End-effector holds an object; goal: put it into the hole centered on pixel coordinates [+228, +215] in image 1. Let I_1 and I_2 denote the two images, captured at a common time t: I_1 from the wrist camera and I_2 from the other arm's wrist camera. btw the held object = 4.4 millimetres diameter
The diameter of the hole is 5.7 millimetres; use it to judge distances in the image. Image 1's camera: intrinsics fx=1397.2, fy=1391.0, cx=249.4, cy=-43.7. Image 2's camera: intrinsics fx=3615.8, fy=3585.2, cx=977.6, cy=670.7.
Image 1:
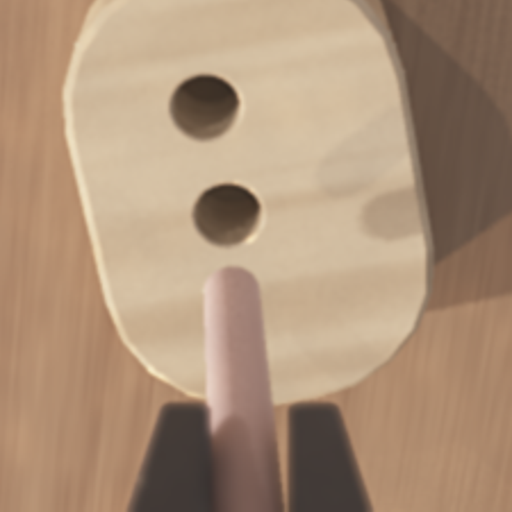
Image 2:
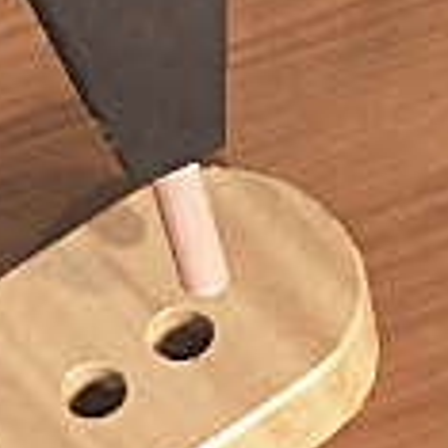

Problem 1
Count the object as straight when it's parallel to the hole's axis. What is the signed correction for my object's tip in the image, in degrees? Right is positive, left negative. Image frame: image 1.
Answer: 3°

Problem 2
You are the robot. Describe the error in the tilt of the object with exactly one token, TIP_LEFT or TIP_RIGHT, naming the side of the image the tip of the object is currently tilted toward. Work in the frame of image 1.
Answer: TIP_LEFT

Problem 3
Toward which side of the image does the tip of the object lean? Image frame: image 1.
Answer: Left

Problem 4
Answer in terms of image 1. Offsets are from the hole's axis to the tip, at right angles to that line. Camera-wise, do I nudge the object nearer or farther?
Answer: nearer

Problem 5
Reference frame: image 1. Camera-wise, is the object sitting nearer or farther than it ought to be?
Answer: farther

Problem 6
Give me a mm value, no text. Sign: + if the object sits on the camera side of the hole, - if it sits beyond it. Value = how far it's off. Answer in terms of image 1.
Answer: -3.5
